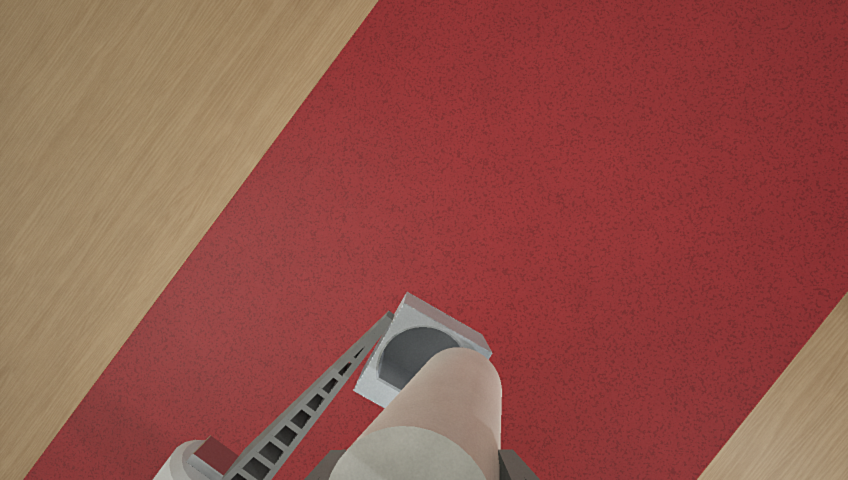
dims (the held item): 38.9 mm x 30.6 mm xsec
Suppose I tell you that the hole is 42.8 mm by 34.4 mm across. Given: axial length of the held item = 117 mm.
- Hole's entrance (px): (422,372)
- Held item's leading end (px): (459,389)
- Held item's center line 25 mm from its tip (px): (453,404)
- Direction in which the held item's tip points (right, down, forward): [0.16, 0.07, 0.98]
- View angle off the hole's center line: 17 degrees
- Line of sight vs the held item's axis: 14 degrees
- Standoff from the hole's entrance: 5.0 mm
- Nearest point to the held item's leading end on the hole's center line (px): (422,375)
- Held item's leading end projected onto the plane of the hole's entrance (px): (458,385)
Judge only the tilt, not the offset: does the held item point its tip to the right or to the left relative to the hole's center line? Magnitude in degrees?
Right, 9 degrees
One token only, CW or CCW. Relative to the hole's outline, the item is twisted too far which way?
CCW
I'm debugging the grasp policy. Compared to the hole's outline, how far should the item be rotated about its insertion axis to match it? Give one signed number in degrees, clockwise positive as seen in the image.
15°
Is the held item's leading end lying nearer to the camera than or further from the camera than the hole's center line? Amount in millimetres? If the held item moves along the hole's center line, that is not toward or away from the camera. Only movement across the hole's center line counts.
Further, 8.5 mm
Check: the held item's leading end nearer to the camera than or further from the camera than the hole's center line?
Further
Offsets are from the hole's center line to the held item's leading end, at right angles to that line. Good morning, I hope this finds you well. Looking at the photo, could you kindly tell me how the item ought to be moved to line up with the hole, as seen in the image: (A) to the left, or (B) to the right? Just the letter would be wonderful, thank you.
A
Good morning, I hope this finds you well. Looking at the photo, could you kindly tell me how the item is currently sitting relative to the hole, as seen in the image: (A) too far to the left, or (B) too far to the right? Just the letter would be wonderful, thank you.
B
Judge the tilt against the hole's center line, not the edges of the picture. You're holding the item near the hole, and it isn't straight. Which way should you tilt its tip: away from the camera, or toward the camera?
toward
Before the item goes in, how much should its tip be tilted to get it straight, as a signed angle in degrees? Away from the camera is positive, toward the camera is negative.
-7°
